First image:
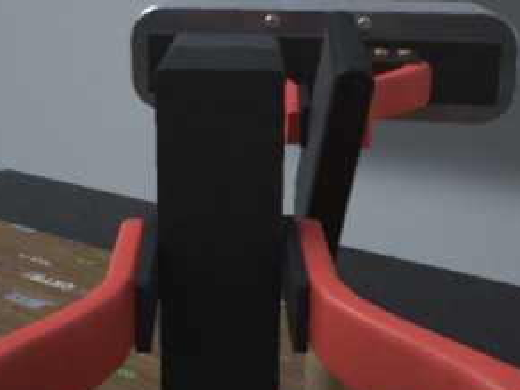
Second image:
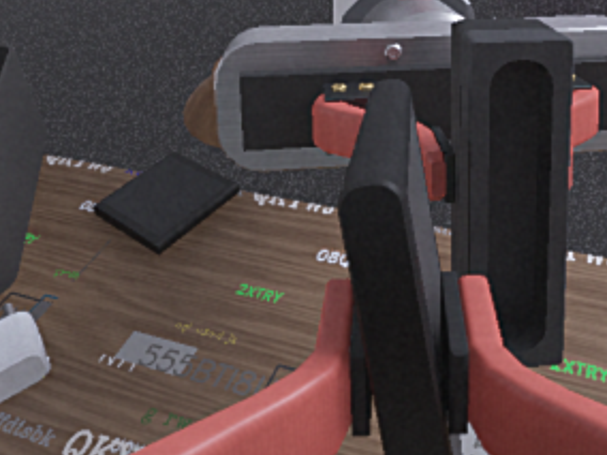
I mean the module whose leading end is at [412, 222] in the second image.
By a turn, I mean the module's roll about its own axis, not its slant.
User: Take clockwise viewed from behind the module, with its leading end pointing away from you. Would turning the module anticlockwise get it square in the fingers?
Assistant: no
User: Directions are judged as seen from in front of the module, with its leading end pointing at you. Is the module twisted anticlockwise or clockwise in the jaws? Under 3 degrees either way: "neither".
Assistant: clockwise
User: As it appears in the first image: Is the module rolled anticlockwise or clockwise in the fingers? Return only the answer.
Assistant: clockwise
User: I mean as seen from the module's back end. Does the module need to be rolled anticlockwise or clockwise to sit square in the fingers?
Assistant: clockwise
